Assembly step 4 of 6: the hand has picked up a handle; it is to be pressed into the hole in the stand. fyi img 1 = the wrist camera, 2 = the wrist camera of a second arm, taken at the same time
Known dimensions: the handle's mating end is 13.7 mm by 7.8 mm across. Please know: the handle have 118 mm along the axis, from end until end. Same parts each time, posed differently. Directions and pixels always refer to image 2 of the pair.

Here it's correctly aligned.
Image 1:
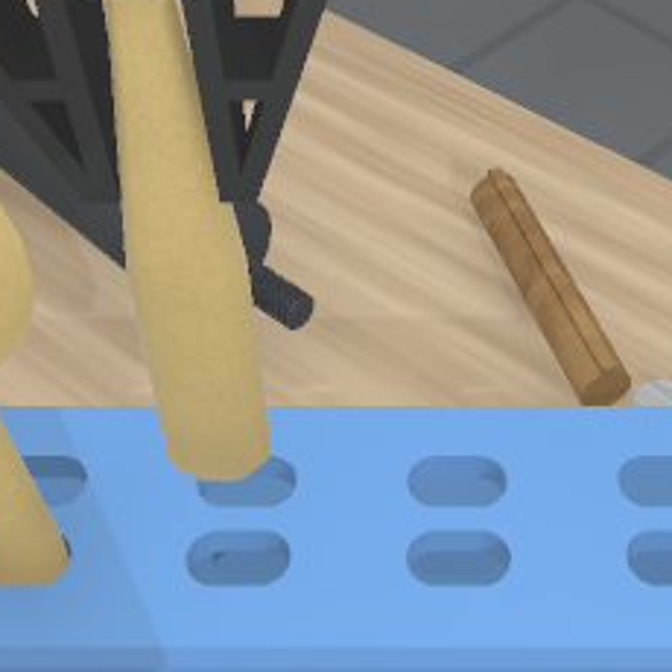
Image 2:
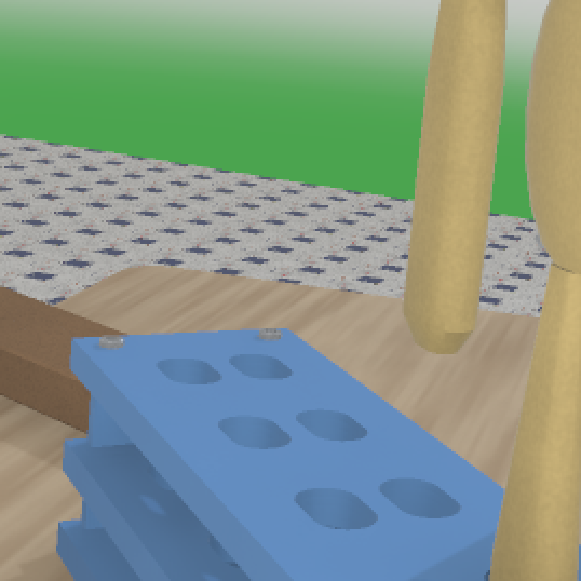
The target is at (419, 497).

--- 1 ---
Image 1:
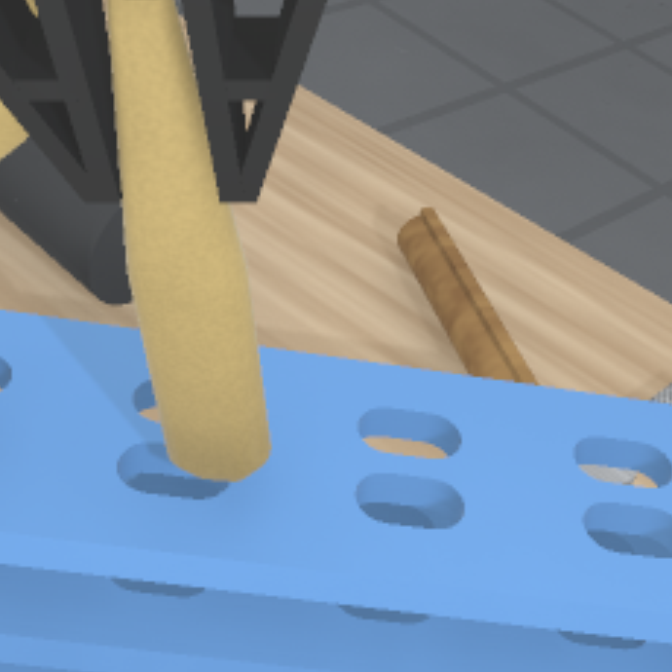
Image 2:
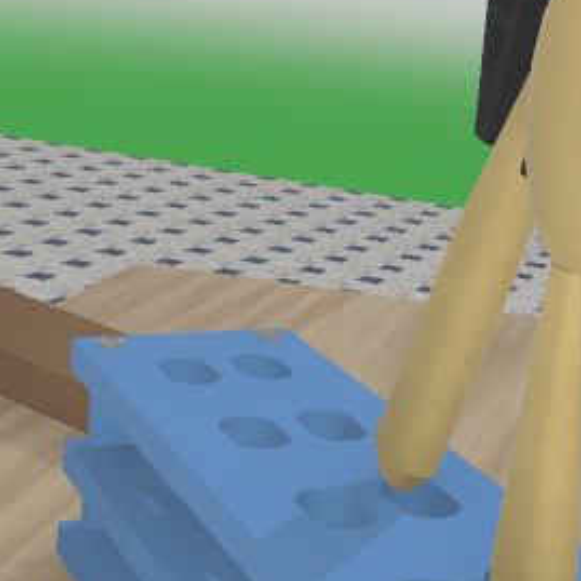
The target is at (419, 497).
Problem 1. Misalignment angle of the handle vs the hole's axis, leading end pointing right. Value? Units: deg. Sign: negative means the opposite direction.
-14

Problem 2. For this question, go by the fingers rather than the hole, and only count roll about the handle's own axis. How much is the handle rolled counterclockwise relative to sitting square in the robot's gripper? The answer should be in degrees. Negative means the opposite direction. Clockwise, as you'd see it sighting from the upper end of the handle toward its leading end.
-6

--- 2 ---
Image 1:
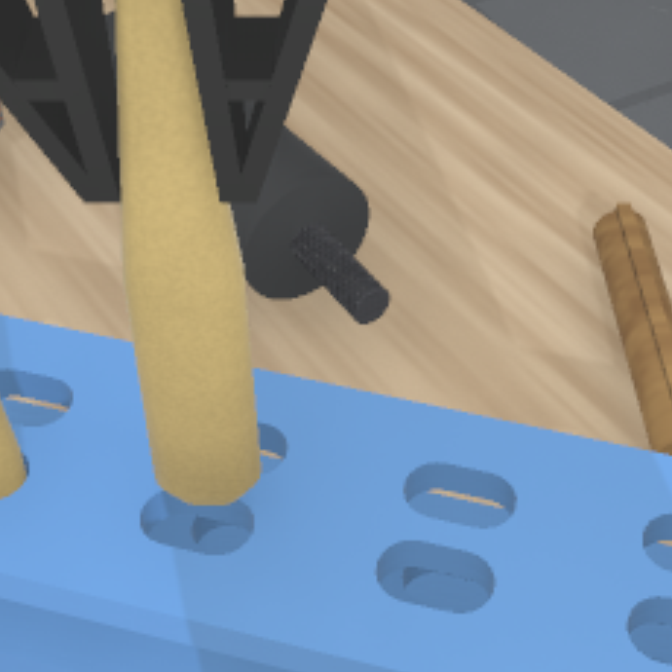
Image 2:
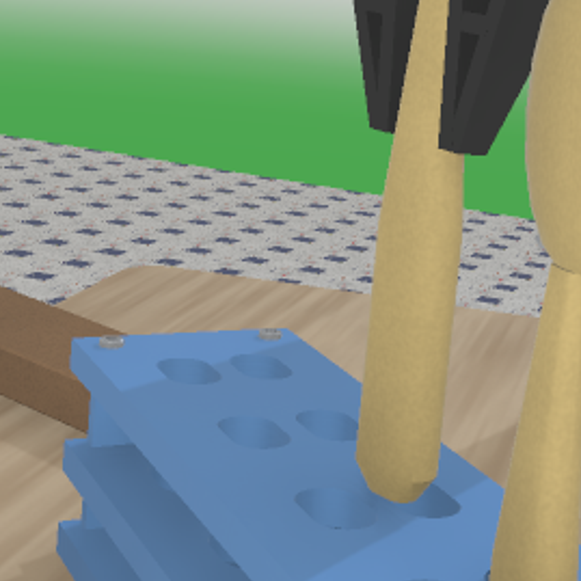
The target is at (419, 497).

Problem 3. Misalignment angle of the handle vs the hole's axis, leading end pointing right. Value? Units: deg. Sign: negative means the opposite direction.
0

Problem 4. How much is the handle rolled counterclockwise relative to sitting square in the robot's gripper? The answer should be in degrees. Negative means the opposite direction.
0
